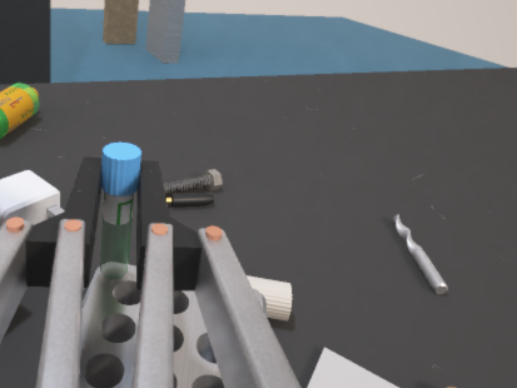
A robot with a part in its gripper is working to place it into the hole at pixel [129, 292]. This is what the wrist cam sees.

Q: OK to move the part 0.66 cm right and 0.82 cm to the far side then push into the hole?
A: No. That move goes the wrong way. Move the part 0.66 cm right and 0.82 cm to the near side. Then push it straight in.
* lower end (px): (113, 270)
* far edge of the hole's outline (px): (129, 280)
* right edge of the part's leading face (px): (126, 271)
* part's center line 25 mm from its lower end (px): (117, 217)
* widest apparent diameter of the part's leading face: 25 px
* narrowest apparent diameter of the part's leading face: 17 px
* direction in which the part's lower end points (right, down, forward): [-0.11, 0.92, 0.39]
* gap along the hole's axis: 0.26 cm
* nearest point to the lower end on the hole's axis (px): (129, 287)
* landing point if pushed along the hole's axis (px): (113, 276)
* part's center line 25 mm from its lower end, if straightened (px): (117, 217)
